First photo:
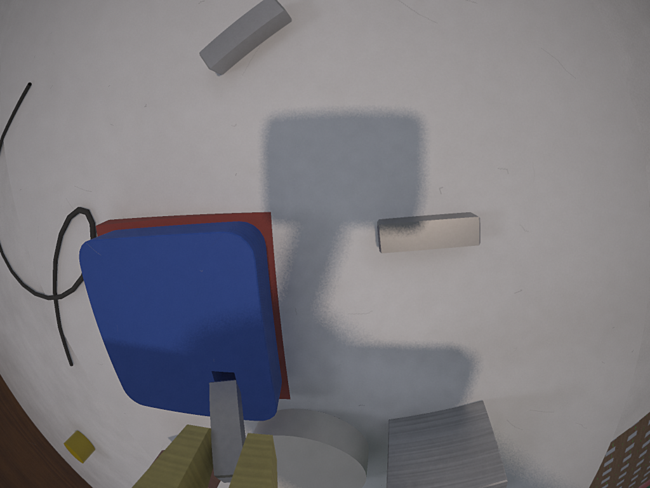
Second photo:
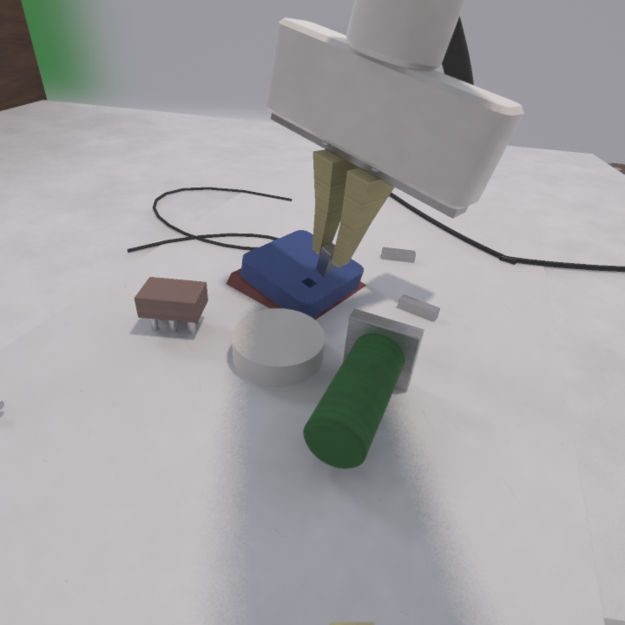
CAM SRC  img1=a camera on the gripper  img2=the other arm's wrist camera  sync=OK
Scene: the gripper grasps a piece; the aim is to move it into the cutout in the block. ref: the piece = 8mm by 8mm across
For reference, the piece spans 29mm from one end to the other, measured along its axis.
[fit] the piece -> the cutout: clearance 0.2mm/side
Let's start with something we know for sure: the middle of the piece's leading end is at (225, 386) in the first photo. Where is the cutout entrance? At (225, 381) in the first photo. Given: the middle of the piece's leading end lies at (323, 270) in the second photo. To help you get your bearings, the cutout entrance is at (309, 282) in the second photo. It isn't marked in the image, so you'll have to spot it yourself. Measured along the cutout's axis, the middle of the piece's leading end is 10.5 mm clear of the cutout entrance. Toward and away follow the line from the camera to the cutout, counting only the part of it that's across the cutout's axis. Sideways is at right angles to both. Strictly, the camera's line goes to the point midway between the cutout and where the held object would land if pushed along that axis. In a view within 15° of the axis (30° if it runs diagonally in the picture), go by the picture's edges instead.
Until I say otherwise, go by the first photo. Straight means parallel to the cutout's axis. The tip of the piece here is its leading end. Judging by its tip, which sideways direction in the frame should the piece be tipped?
Right

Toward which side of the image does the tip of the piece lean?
Left

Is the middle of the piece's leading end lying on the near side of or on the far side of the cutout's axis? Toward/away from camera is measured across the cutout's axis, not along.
Near side

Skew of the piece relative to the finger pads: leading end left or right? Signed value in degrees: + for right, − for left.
-14

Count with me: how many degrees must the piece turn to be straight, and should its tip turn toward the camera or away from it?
12 degrees, away from the camera.

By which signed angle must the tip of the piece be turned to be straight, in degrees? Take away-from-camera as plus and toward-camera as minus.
+12°
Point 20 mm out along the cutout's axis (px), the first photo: (207, 422)
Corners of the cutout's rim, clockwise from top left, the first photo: (211, 370), (234, 372), (238, 390), (216, 389)
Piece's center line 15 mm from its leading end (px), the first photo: (228, 432)
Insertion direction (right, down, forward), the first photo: [0.00, -0.28, 0.96]
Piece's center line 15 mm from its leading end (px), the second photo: (327, 259)
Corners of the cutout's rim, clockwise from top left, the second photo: (300, 281), (308, 277), (317, 283), (309, 287)
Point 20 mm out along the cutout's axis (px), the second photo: (314, 259)
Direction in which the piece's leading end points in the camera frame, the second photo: [-0.13, 0.40, 0.91]
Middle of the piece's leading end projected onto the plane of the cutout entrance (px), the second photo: (320, 282)
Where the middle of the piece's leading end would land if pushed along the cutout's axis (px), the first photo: (234, 365)

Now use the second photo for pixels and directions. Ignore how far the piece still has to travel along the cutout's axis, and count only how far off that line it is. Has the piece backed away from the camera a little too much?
Yes

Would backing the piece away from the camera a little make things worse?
Yes
